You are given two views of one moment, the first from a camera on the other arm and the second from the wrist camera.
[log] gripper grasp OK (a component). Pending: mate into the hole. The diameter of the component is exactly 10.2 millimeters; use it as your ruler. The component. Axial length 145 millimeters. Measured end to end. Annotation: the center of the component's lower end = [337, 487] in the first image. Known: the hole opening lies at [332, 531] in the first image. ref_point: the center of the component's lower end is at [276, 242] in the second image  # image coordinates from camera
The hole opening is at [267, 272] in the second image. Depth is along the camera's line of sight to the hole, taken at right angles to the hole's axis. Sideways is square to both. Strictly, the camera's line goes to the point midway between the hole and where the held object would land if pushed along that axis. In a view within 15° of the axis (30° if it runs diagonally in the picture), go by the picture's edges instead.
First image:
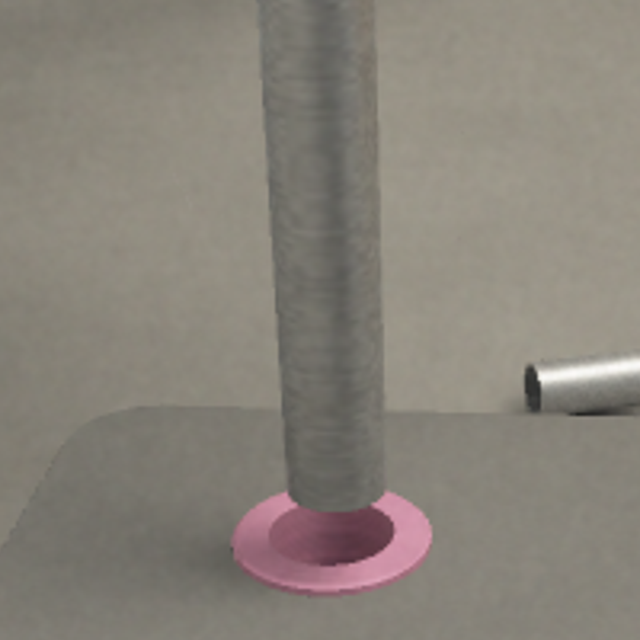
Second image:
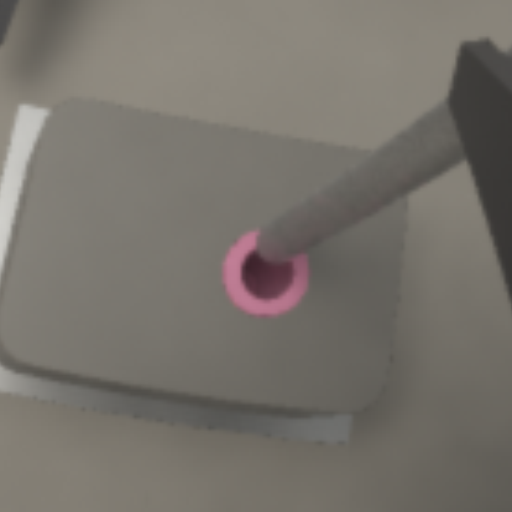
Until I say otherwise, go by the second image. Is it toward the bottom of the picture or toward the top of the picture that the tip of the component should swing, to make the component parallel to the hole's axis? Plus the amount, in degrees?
0 degrees
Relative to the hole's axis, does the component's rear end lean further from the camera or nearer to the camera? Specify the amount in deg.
0 degrees
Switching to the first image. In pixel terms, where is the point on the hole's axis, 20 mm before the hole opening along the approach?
[324, 363]
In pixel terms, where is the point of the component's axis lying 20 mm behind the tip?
[329, 304]
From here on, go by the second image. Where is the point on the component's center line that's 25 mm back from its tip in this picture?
[314, 220]
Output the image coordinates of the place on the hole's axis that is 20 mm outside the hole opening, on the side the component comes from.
[295, 258]
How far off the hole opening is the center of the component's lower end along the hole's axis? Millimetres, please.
9 mm
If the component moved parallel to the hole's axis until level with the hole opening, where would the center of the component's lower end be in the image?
[264, 249]
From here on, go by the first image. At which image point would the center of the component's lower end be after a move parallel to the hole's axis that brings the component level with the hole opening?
[340, 559]
